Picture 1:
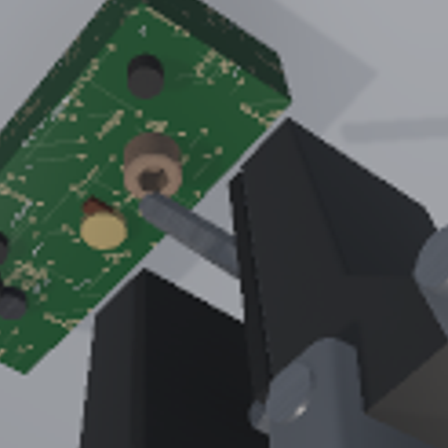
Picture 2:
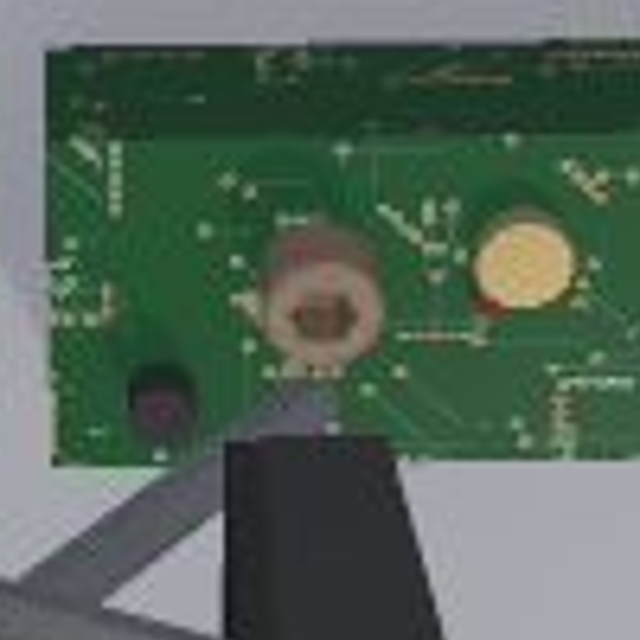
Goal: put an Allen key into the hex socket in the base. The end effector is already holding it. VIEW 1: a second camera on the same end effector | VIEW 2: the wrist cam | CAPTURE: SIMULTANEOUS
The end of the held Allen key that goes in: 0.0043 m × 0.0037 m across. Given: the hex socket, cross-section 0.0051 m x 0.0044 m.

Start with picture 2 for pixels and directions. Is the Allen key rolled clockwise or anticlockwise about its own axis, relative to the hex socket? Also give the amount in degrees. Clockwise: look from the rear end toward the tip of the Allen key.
Unclear from this view: probably between 15° clockwise and 14° anticlockwise. A closer look or another angle would help.

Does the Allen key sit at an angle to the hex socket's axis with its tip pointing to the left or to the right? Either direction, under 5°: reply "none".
Right

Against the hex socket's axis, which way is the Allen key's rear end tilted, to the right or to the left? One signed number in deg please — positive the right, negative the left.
-27

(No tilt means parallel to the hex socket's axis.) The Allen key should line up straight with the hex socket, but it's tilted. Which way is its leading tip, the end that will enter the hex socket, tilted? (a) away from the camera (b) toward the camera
a

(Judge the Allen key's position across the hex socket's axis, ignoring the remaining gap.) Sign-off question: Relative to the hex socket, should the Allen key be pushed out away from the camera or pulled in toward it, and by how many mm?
In toward the camera, 1.3 mm
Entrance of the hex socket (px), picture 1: x=152, y=179
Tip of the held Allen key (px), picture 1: x=151, y=205
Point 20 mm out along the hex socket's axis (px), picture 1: x=156, y=269
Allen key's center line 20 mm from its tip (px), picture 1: x=227, y=252
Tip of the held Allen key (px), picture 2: x=314, y=400
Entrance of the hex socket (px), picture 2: x=323, y=317
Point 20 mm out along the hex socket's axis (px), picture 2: x=345, y=475
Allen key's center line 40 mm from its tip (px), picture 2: x=21, y=620
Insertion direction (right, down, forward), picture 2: [-0.02, -0.50, 0.87]
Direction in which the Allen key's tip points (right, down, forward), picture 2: [0.47, -0.28, 0.84]
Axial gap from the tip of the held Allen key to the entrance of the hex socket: 8.6 mm
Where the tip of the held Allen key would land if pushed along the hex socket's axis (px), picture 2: x=305, y=335
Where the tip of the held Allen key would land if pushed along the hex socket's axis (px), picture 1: x=149, y=169
